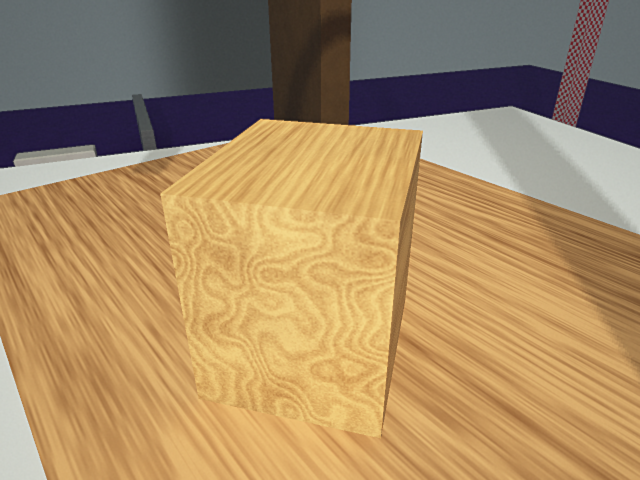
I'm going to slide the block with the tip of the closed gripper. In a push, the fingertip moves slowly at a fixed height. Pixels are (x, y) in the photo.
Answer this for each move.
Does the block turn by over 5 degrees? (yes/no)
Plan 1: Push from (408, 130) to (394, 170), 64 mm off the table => yes
